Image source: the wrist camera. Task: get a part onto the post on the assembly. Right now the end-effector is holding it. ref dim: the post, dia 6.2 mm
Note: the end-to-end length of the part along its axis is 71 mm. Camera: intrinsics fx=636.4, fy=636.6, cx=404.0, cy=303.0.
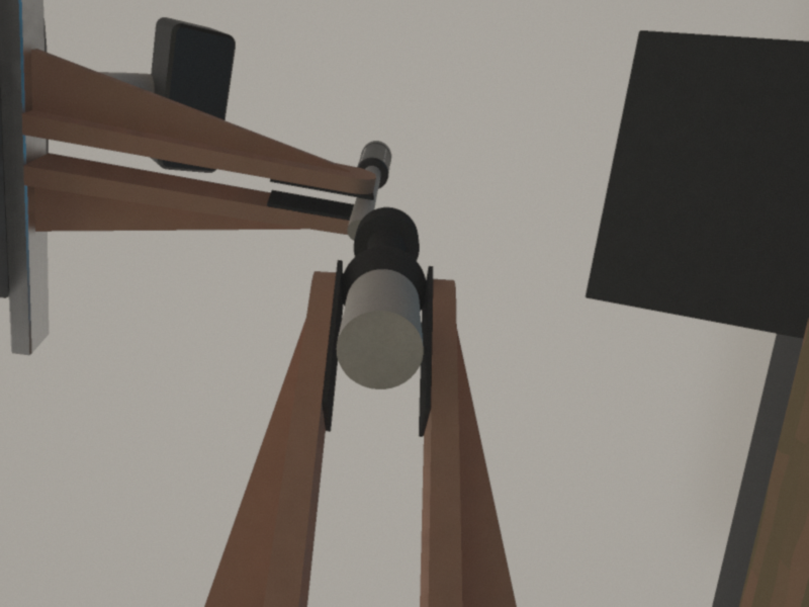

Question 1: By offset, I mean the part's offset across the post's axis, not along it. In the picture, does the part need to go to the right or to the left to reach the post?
It needs to go to the left.
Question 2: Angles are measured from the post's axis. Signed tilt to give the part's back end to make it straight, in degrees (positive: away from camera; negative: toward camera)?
+4°
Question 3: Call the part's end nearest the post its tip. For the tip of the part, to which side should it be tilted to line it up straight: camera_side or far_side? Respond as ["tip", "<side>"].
["tip", "camera_side"]
